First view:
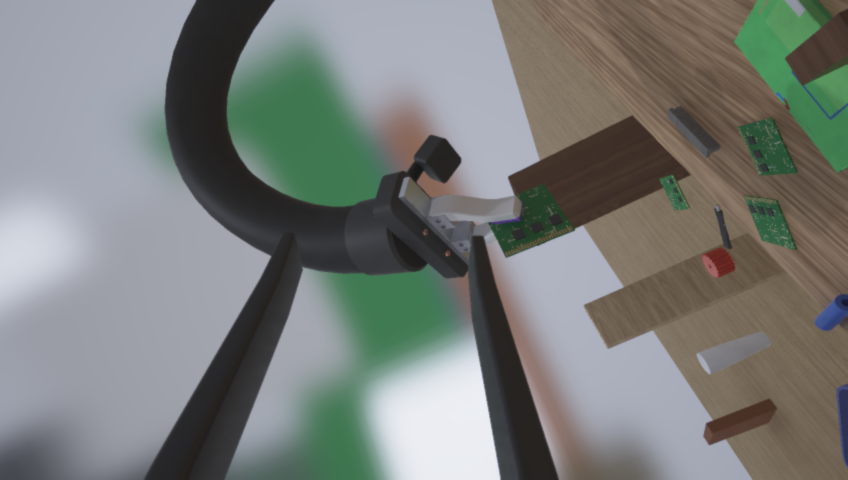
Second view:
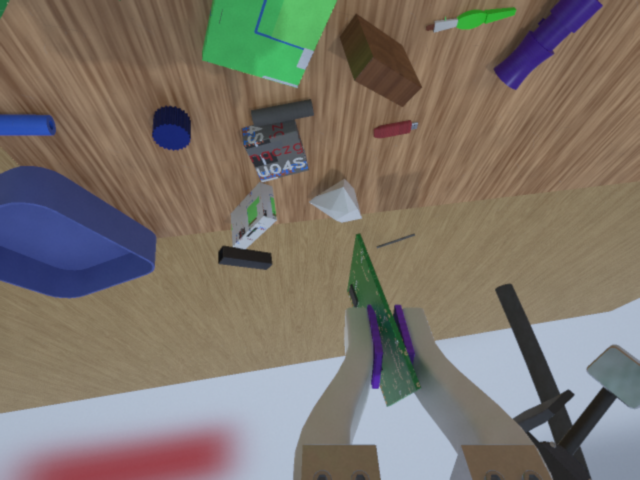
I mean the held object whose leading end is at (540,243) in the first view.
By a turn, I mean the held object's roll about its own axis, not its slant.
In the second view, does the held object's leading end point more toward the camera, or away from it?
away
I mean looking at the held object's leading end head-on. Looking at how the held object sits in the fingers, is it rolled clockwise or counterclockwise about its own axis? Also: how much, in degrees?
clockwise, 16°
